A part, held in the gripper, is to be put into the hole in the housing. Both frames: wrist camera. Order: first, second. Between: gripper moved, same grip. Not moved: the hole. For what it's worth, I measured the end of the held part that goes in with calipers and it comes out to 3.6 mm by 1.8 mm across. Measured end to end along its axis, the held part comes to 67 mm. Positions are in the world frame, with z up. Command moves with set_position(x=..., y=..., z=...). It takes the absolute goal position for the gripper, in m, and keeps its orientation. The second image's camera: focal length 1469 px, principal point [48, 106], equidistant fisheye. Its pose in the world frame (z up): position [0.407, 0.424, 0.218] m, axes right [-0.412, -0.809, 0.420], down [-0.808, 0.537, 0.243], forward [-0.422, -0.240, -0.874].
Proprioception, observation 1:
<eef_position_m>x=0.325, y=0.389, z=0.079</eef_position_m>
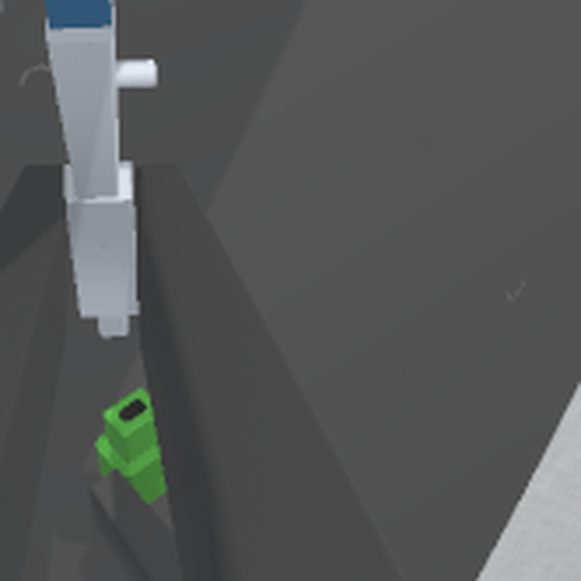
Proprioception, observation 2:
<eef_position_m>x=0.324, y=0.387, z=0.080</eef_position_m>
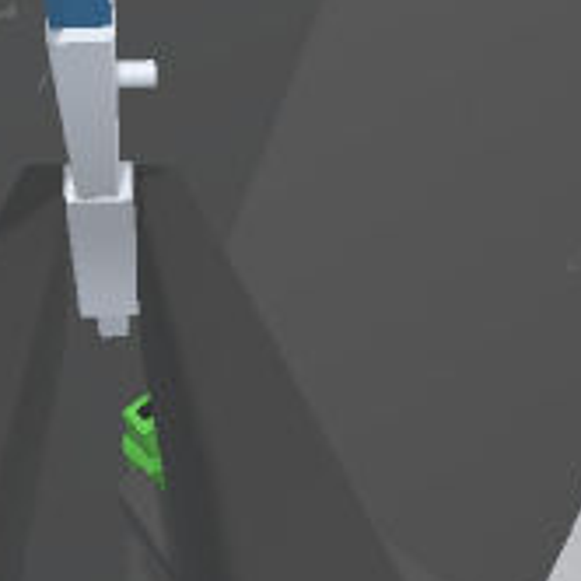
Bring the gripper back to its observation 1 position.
set_position(x=0.325, y=0.389, z=0.079)
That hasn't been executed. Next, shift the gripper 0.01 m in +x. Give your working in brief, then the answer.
Now at x=0.324, y=0.387, z=0.080
Move by x=0.010, y=0.000, z=0.000
x: 0.324 + 0.010 = 0.334
y: 0.387 + 0.000 = 0.387
z: 0.080 + 0.000 = 0.080
Final answer: set_position(x=0.334, y=0.387, z=0.080)
